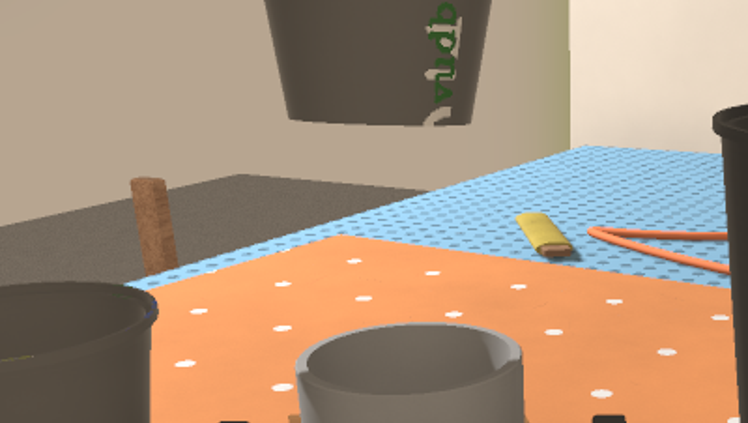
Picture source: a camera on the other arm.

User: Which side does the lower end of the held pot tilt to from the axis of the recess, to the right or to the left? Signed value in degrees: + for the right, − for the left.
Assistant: -3

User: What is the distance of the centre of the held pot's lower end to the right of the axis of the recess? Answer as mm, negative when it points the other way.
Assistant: -2.5

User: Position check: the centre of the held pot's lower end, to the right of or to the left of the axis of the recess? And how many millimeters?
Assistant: left, 2.5 mm

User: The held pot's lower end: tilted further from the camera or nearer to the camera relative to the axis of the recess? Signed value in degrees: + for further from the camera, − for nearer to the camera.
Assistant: -4

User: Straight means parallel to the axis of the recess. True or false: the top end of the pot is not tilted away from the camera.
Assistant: False

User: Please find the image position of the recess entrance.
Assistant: (409, 354)

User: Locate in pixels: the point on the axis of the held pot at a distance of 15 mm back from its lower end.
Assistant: (379, 43)

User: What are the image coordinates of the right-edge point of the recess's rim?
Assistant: (510, 348)

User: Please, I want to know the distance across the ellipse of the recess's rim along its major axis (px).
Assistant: 204 px

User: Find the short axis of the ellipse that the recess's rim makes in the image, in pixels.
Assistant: 66 px

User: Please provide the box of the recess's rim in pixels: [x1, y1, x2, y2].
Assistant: [307, 324, 510, 391]

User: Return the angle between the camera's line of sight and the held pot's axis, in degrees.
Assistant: 87°

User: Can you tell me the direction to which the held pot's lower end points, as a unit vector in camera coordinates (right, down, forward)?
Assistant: [-0.03, 0.95, 0.32]

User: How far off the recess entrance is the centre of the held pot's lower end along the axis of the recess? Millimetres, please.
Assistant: 51.4 mm

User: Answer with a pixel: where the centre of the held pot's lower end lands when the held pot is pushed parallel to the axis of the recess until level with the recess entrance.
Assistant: (398, 355)
